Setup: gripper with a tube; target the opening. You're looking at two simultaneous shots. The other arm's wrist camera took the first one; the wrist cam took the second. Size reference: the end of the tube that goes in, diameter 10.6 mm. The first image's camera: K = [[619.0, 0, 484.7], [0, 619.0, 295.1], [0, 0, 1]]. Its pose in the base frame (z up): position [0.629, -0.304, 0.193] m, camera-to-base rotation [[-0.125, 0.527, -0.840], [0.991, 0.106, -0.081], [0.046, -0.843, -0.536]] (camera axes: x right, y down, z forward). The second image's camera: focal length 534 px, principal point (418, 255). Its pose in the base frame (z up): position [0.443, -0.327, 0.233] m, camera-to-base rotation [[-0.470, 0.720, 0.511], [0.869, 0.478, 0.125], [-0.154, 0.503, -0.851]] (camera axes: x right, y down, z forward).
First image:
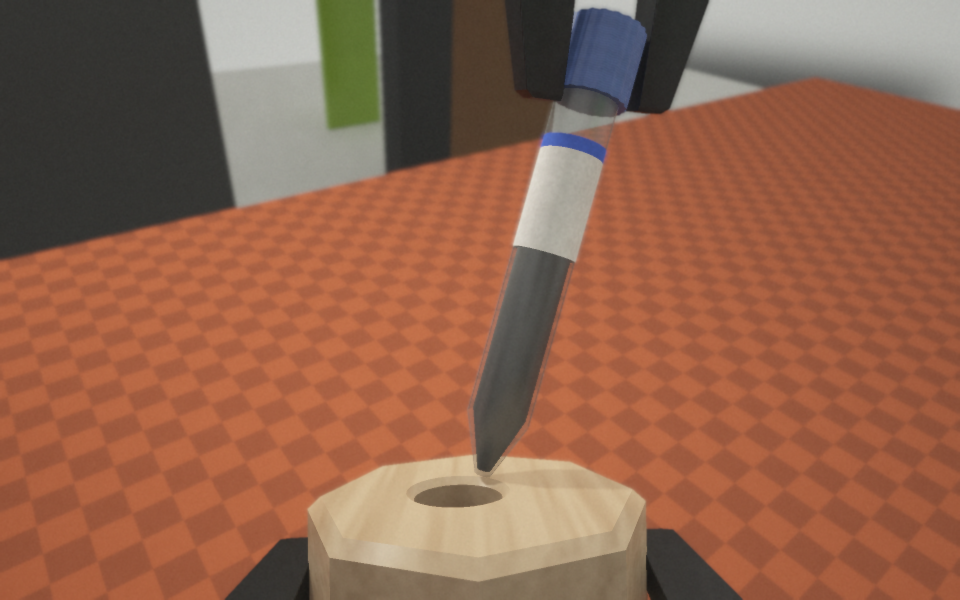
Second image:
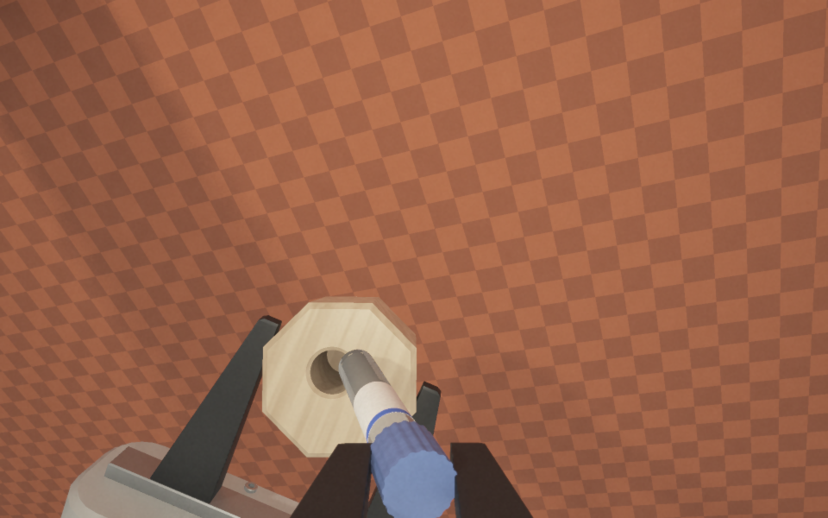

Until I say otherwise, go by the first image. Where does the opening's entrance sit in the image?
(458, 490)
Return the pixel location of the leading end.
(482, 474)
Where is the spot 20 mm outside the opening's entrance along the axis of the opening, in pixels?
(455, 360)
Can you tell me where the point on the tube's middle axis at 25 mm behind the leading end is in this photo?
(523, 328)
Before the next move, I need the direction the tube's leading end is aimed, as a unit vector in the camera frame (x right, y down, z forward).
[-0.27, 0.96, 0.00]
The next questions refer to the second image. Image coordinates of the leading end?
(351, 357)
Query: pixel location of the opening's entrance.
(331, 372)
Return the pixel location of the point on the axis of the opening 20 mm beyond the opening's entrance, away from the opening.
(320, 387)
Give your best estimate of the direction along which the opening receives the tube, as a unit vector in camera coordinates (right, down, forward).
[-0.01, 0.02, 1.00]
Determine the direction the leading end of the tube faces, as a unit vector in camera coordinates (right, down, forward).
[-0.27, -0.10, 0.96]
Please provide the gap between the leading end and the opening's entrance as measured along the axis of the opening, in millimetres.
1 mm
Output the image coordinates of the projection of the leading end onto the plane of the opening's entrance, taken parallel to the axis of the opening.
(352, 357)
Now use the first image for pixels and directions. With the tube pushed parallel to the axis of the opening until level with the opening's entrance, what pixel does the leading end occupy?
(482, 477)
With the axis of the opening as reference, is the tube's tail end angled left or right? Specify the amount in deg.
Right, 17°
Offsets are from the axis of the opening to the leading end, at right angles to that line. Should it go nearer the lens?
Yes
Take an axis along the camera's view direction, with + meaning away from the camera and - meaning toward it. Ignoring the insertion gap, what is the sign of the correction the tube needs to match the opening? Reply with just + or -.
-
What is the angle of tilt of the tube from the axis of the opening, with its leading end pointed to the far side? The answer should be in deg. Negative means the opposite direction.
1
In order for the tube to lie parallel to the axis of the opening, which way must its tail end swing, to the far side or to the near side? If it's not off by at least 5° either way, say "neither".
neither
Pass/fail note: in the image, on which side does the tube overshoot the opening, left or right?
Right
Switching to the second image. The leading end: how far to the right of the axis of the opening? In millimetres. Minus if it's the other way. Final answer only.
6
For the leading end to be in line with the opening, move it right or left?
Left
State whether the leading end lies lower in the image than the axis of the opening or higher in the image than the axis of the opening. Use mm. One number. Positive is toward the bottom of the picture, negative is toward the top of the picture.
-5
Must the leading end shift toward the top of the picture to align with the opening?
No
